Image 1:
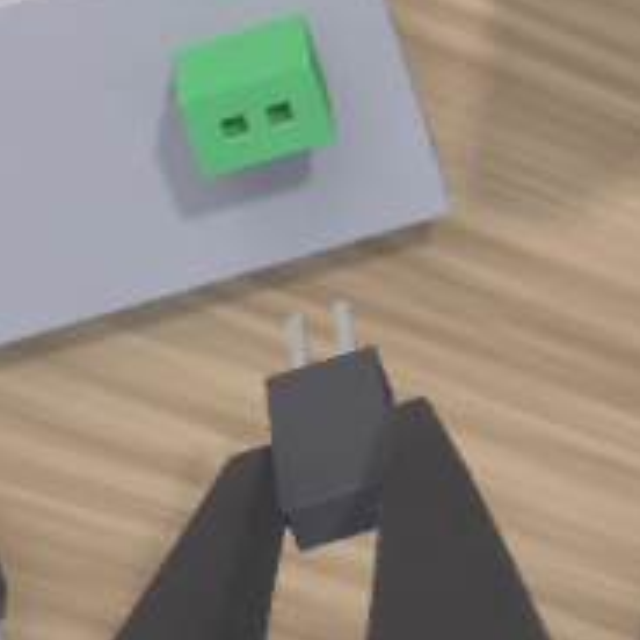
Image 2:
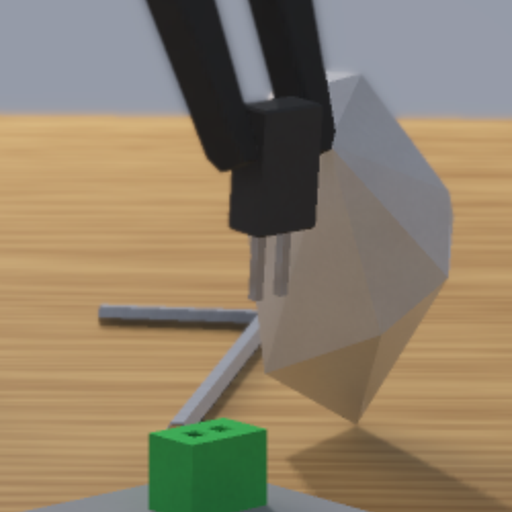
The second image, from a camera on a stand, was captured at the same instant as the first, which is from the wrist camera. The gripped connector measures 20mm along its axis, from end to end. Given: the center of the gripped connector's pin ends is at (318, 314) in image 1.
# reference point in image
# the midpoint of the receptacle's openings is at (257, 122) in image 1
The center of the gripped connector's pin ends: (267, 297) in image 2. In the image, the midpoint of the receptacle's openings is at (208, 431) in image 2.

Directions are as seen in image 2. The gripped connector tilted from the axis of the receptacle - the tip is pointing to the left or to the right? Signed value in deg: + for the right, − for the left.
-3

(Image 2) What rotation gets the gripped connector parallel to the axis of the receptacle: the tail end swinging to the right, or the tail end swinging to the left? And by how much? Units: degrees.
left, 3 degrees

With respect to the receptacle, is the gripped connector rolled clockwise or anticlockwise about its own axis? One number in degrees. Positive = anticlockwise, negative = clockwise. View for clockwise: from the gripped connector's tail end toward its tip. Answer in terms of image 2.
1

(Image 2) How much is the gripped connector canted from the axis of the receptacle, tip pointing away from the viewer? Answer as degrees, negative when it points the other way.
4

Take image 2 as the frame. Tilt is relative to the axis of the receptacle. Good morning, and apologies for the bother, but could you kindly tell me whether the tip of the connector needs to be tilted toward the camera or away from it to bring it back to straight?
Toward

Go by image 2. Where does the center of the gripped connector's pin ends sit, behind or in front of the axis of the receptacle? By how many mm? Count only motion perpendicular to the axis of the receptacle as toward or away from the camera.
in front, 4.9 mm

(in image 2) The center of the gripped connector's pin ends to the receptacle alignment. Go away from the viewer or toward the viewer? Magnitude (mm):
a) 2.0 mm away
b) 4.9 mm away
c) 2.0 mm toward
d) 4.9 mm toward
b
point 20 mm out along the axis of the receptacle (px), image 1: (274, 274)
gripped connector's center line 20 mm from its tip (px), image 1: (347, 512)
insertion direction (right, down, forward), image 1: [-0.12, -0.49, 0.86]
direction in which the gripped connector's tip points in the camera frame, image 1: [-0.13, -0.56, 0.82]
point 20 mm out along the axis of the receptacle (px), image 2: (208, 242)
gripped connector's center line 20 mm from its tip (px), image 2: (279, 105)
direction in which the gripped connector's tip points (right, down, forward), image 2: [-0.06, 0.97, 0.23]
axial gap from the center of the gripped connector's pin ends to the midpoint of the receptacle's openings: 15.2 mm
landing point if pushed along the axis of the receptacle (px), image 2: (267, 442)
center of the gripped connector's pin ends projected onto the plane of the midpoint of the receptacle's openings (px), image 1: (303, 197)
